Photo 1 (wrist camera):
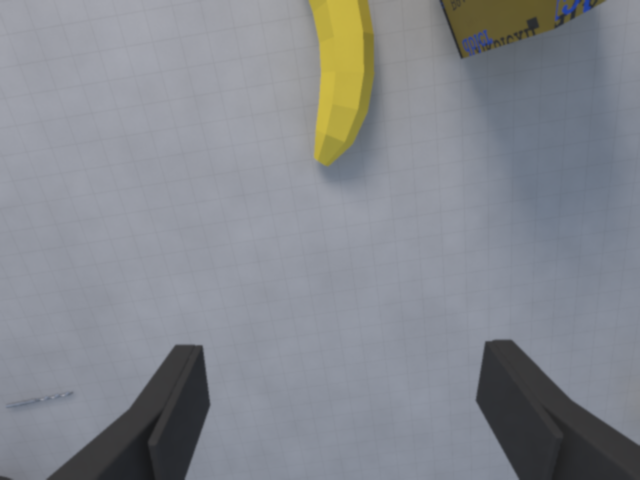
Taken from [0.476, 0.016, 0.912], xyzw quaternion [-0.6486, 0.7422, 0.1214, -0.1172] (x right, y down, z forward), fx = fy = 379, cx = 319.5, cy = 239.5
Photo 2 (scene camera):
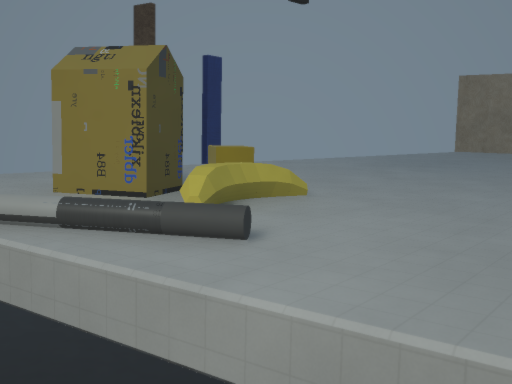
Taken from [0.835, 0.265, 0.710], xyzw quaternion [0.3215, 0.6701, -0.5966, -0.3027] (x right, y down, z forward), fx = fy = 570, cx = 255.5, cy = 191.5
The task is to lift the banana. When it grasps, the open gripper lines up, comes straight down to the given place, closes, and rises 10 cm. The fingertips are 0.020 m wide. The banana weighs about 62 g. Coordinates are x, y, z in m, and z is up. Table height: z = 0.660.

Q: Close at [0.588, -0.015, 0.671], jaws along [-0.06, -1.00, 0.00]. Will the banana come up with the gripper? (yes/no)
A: no
